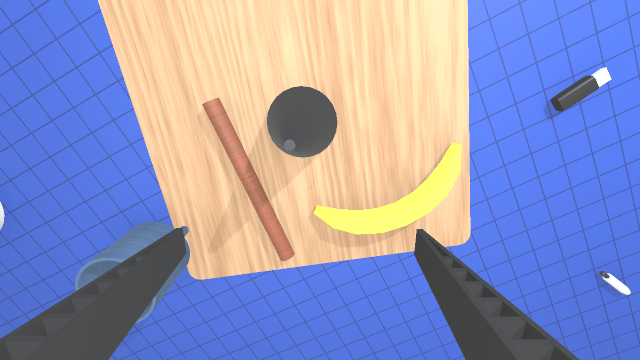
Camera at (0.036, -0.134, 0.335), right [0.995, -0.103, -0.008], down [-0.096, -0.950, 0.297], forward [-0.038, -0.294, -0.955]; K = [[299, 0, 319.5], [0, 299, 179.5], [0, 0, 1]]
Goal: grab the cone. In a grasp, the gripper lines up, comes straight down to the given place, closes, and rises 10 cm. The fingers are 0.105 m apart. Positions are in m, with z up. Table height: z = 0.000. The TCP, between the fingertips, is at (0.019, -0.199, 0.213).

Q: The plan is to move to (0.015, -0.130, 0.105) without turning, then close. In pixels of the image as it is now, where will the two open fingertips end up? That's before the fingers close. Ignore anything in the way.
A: (222, 84) and (365, 84)

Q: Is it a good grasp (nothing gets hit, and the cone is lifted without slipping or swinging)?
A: No.
